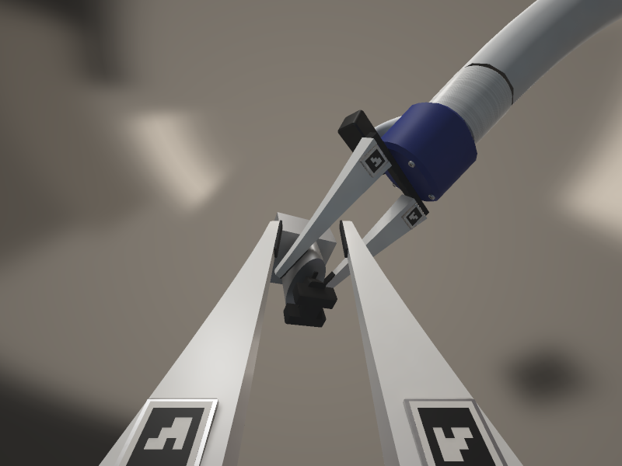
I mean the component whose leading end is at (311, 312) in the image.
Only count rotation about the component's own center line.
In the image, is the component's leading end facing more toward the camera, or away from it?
Toward
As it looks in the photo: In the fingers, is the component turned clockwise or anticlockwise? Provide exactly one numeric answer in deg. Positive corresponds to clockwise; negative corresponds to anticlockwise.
-28
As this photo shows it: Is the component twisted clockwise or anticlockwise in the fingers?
Anticlockwise
